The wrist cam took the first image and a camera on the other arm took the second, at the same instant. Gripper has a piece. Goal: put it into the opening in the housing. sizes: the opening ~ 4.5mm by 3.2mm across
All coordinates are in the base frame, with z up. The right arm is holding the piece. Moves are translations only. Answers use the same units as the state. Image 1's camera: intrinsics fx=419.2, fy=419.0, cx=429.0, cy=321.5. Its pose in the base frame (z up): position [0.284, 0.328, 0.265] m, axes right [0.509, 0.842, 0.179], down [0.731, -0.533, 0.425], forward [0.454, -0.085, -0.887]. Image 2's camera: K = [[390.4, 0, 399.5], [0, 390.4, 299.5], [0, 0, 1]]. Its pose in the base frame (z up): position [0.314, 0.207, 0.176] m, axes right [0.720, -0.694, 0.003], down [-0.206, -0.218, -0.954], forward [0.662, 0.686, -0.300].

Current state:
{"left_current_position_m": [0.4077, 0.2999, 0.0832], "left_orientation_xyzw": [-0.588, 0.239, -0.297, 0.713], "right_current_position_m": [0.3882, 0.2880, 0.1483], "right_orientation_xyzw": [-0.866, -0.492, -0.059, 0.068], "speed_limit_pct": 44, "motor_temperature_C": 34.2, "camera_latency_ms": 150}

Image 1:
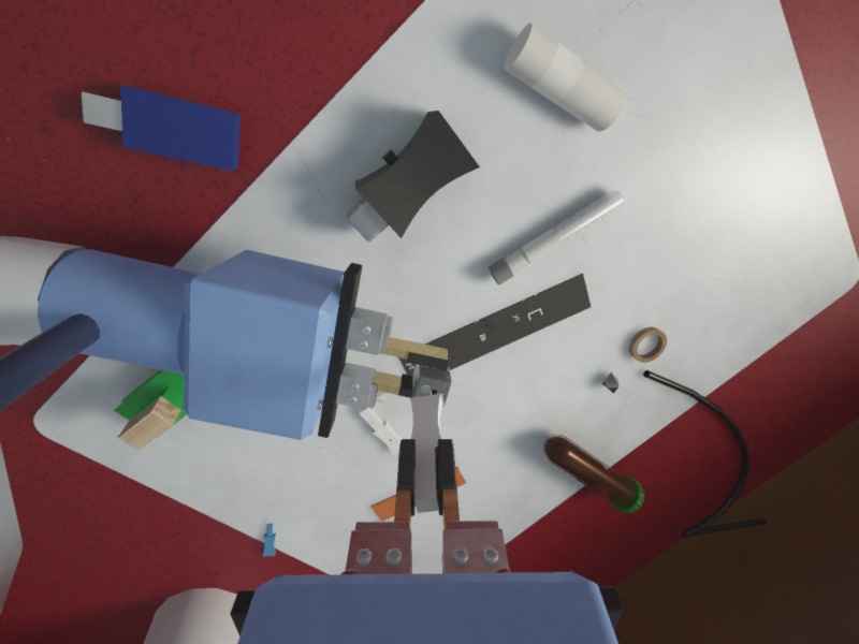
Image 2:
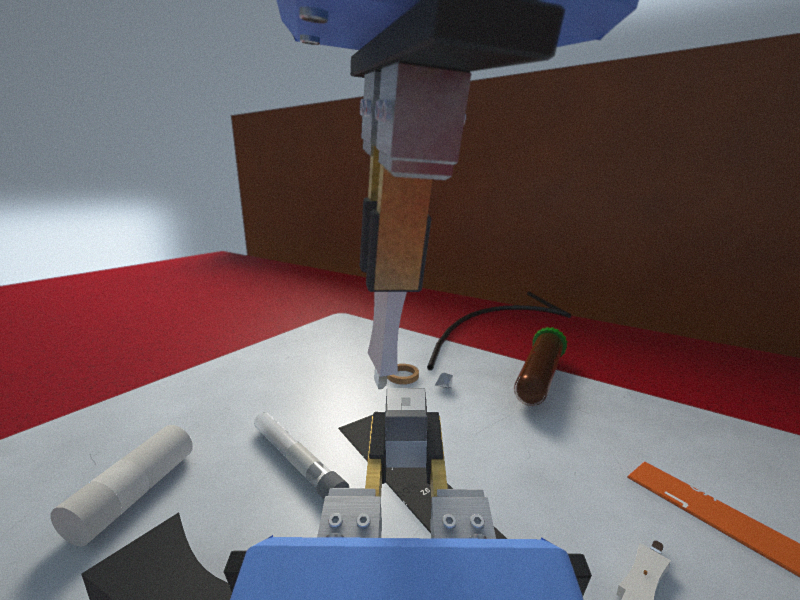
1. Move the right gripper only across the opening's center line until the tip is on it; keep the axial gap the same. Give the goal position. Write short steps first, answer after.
Now at [0.3882, 0.2880, 0.1483]
Move by [0.0100, -0.0025, 0.0009]
x: 0.3882 + 0.0100 = 0.3982
y: 0.2880 - 0.0025 = 0.2855
z: 0.1483 + 0.0009 = 0.1492
Final answer: [0.3982, 0.2855, 0.1492]

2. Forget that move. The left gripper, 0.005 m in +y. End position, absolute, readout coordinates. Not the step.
[0.4077, 0.3049, 0.0832]

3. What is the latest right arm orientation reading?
[-0.866, -0.492, -0.059, 0.068]
